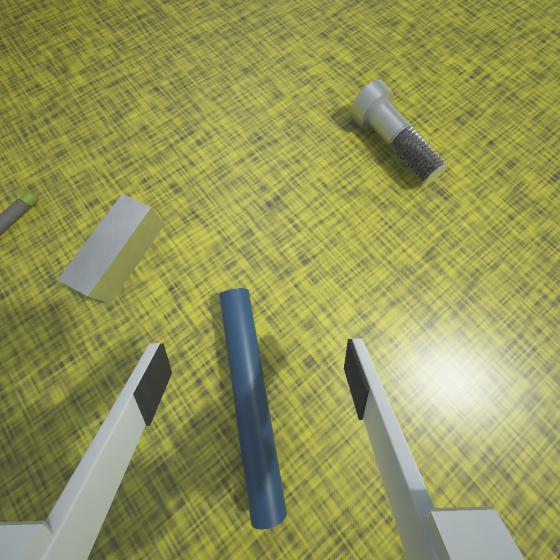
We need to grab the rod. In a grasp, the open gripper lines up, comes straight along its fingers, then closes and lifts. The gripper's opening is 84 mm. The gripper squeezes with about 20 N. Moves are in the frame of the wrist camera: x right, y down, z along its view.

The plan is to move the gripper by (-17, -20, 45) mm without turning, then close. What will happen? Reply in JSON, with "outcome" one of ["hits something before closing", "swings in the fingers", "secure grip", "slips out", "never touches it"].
{"outcome": "secure grip"}

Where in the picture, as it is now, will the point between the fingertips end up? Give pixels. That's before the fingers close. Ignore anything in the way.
(236, 304)

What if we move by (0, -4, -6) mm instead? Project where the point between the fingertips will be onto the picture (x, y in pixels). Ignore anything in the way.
(256, 350)

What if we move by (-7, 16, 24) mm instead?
(249, 372)

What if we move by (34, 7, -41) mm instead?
(351, 412)
